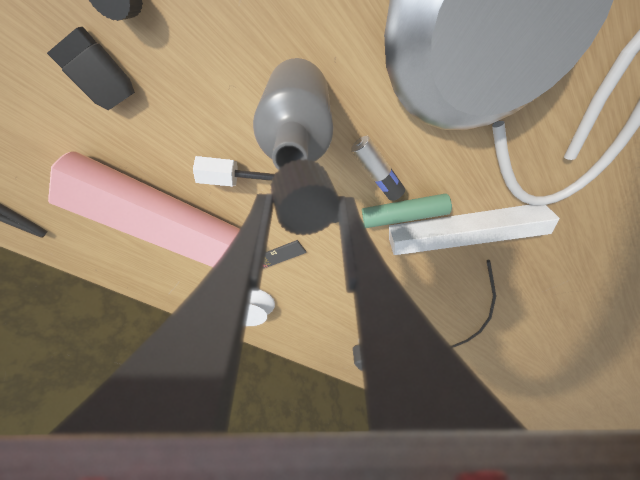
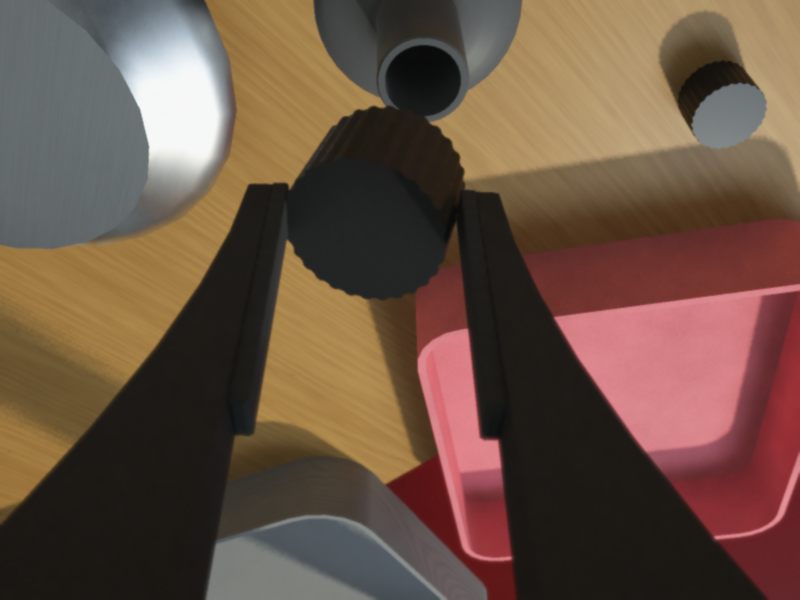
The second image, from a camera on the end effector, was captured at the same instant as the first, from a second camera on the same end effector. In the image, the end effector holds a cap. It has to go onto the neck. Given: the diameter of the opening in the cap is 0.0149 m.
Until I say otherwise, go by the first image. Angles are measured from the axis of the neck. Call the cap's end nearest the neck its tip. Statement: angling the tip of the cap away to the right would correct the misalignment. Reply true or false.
true
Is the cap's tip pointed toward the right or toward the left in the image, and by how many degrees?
Toward the left, 14°
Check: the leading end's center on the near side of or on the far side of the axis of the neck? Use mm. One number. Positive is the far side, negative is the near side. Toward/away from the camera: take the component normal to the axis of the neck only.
-2.5
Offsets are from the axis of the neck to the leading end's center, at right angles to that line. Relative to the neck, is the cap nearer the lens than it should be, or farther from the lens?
Nearer
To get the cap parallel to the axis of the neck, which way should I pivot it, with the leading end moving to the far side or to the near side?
far side
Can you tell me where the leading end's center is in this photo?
[300, 185]
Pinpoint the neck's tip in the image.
[290, 159]
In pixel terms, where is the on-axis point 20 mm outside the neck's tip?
[286, 188]
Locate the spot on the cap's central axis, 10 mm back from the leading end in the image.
[307, 205]
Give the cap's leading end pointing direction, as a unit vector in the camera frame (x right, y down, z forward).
[-0.25, -0.71, 0.65]
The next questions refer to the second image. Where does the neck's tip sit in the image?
[422, 82]
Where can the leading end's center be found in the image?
[390, 177]
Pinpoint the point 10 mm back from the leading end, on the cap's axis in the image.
[370, 220]
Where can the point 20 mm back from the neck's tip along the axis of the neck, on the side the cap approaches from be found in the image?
[428, 156]
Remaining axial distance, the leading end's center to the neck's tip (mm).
21.5 mm
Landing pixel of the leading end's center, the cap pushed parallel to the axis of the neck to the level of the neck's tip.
[390, 94]
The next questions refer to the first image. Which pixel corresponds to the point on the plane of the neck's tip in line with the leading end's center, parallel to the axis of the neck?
[302, 154]
